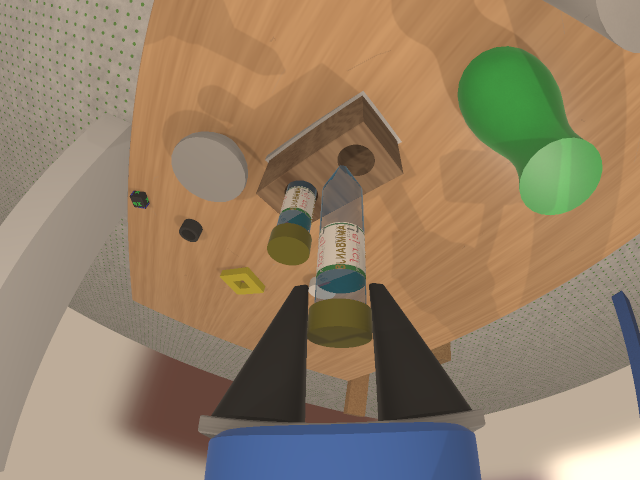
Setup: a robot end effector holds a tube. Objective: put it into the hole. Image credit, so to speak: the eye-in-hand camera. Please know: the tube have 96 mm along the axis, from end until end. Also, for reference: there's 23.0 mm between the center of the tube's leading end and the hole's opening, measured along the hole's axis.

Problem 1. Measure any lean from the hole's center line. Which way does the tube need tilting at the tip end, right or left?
Right

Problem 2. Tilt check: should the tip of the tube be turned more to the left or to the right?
right

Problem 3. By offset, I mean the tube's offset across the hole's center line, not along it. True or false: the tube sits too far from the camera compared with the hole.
False

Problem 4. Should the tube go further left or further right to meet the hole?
right

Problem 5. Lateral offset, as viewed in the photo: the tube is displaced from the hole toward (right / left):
Left

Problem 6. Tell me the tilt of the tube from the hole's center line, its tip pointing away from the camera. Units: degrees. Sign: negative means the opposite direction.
-6.6

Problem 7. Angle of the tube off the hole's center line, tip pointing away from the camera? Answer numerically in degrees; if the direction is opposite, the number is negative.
-6.6
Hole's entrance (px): (356, 160)
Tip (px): (342, 168)
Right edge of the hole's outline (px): (374, 162)
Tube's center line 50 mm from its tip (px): (341, 240)
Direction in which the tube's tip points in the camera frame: [0.05, -0.80, 0.60]
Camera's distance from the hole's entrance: 20.5 cm
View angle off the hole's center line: 32.3 deg
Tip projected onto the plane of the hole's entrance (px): (344, 148)
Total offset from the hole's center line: 11.6 mm
